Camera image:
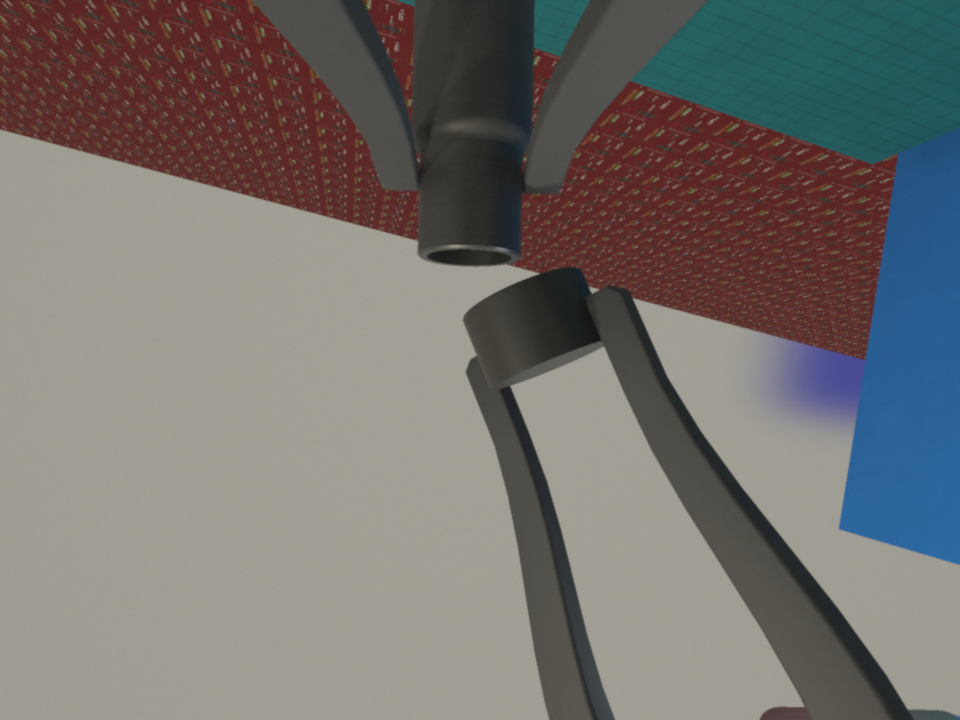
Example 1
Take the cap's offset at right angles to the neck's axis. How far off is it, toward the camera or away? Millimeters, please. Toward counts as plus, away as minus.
-1.7 mm
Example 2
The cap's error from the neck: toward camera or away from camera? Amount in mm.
Away from camera, 1.7 mm.
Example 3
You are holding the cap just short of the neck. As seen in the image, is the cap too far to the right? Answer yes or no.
Yes
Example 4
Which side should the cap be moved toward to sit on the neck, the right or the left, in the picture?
left
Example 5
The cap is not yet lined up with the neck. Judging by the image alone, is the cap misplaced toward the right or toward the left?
Toward the right
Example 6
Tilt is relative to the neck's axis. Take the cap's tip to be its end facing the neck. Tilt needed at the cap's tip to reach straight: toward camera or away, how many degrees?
Toward, 6°
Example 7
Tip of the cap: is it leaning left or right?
Left.
